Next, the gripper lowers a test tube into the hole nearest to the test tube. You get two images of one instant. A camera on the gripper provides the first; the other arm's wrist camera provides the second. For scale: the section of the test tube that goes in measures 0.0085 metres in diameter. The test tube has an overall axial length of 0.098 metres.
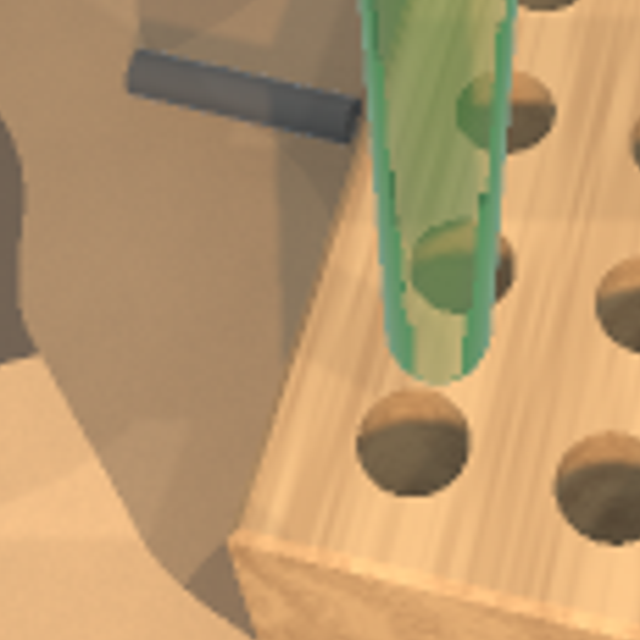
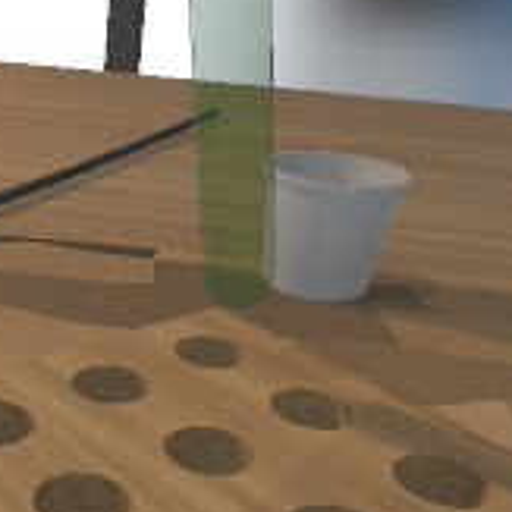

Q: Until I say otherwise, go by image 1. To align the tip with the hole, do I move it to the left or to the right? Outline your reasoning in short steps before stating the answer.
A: Tip at (438, 343), hole at (413, 442)
Gap along the axis ≈ 8.8 mm
Pushed straight in, it lands at (443, 392)
Its miss has a component of 35.4 px to the right
Scale that way ≈ 11.93 px/mm
Offset = 35.4 / 11.93 = 3.0 mm
So: left
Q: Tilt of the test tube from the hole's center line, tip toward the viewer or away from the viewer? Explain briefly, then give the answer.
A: If it were straight, the test tube would be seen about 27° from end-on
It's seen about 17° from end-on
Its top leans 27 - 17 = 10° toward the viewer, so its tip points away from the viewer
So: away
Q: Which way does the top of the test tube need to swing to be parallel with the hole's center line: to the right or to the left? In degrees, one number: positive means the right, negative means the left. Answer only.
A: -2
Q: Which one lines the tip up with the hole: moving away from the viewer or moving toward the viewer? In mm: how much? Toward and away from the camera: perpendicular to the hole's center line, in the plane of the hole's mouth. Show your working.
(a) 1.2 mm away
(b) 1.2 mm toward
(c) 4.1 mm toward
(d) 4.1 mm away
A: Image 1: tip at (438, 343), hole at (413, 442)
Image 2: tip at (239, 305), hole at (209, 352)
Let g be the gap along the axis, d the offset away from image 1's camera, and s the offset to the right in image 1
s ≈ 3.0 mm
In image 1 it looks 7.3 mm out along the axis: 0.41 g + 0.91 d - 0.02 s = 7.3
In image 2 it looks 6.1 mm out along the axis: 0.9 g - 0.15 d - 0.41 s = 6.1
Solving: g = 8.8 mm, d = 4.1 mm
So: c
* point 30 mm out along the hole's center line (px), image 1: (389, 263)
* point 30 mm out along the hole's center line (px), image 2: (244, 118)
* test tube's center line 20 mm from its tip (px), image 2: (234, 137)
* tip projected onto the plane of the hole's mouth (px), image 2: (229, 369)
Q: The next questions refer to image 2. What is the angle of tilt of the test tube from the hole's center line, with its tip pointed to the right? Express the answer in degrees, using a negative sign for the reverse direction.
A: 10
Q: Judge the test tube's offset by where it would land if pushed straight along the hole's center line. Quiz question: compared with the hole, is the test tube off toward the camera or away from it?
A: Toward it
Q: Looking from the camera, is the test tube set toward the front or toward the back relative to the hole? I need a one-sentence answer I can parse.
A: It is set toward the front.
